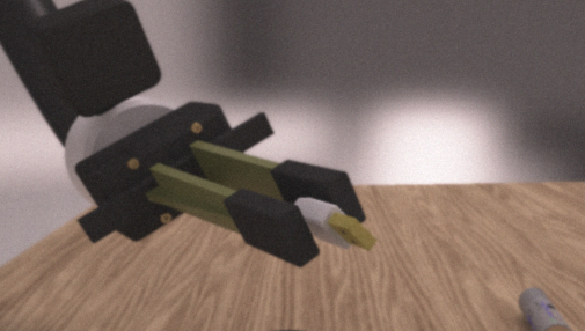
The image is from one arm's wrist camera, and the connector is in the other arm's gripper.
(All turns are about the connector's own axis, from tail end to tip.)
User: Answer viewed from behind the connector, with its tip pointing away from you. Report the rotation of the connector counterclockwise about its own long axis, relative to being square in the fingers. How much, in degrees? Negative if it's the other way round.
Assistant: -20

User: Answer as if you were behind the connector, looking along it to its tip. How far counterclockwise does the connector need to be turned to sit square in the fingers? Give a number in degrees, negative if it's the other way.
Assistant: 20
